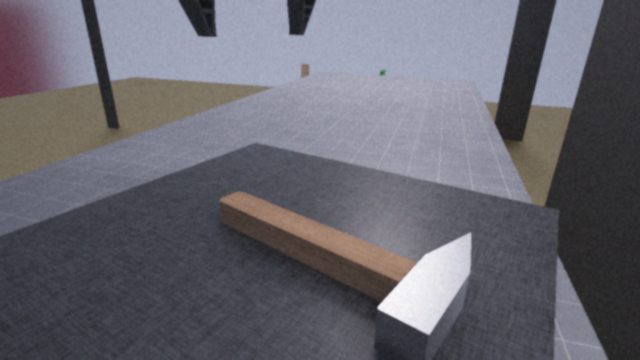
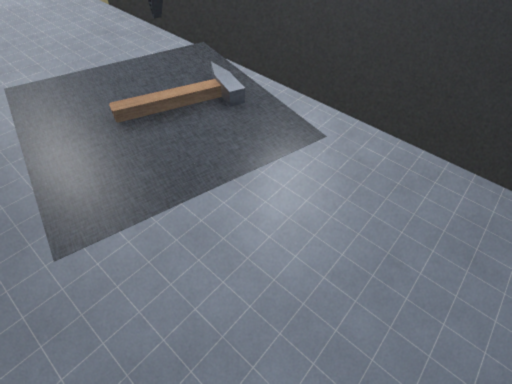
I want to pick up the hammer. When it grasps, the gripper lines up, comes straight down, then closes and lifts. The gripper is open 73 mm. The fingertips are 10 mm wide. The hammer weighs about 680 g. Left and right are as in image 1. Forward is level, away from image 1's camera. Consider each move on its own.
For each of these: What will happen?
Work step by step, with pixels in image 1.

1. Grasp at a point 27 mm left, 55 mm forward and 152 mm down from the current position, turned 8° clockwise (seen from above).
Open fingertips: (210, 229) and (276, 201)
Their height above the table: 13 mm
Way in: clear.
The fingers overlap it by 9 mm from their tips.
Width at the pads: 26 mm
Once gripped, the pads press on it about 5° from head-on.
Weight: about 680 g
Center of mass: (417, 289), 164 mm horizontally from the middle of where it's gripped
That's more twist than the pads can resist.
Answer: It swings in the fingers, since they grip too far from its center of mass.

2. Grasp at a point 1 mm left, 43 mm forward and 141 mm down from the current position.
Open fingertips: (242, 227) and (298, 195)
Their height above the table: 24 mm
Way in: clear.
Between the pads: nothing. They close 2 mm short of it.
Answer: The fingers miss it, and close on air.
